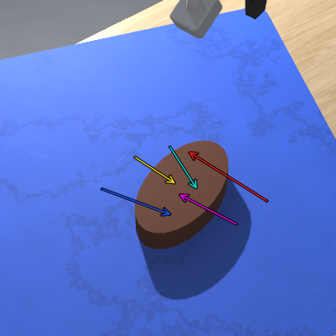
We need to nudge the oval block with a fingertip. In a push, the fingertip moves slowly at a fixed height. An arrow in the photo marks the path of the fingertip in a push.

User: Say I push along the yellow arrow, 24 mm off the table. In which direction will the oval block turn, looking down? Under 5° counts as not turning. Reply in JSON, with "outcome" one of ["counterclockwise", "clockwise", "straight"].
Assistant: {"outcome": "straight"}
